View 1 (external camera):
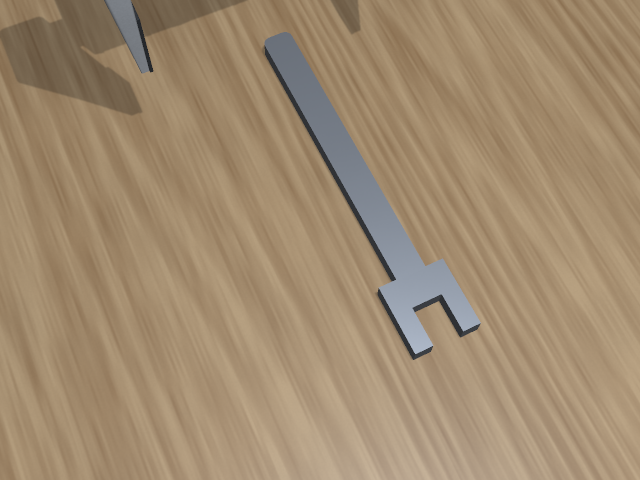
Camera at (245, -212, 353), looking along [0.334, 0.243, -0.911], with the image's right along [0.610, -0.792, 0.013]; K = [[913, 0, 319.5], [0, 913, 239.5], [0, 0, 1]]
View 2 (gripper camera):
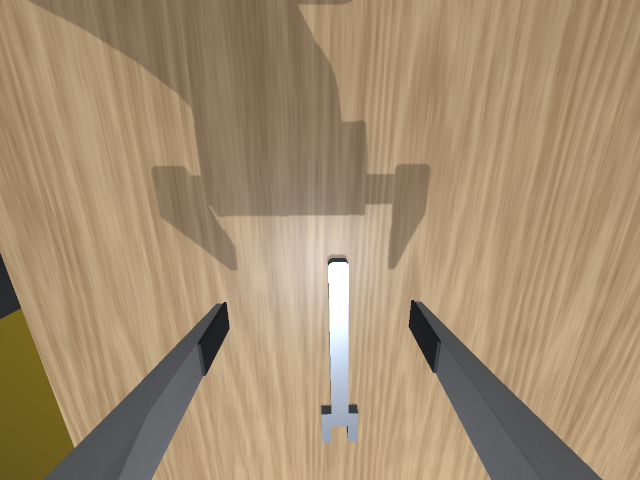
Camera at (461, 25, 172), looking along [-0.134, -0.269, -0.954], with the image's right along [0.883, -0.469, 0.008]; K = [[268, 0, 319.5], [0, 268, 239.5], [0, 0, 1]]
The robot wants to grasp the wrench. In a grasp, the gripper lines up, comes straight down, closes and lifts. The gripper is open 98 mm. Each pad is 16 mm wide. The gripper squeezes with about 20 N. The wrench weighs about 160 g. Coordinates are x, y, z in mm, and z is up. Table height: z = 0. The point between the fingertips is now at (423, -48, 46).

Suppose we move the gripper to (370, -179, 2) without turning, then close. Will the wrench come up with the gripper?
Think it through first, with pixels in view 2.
Open fingertips: (279, 430) and (394, 428)
Their height above the table: 2 mm
Way in: clear.
The fingers overlap it by 6 mm from their tips.
Width at the pads: 29 mm
Once gripped, the pads press on it head-on.
Weight: about 160 g
Center of mass: (339, 367), 68 mm horizontally from the middle of where it's gripped
The pads can hold that.
Answer: Yes

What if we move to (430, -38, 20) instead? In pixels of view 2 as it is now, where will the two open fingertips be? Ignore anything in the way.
(242, 275) and (400, 274)

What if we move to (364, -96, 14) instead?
(211, 374) and (346, 373)

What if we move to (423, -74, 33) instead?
(259, 336) and (419, 334)

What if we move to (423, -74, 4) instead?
(267, 310) and (404, 309)

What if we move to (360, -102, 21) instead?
(208, 390) and (345, 388)

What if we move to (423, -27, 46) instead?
(206, 285) and (394, 283)

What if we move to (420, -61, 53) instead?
(234, 344) and (419, 342)

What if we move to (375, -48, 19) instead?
(180, 322) and (329, 320)
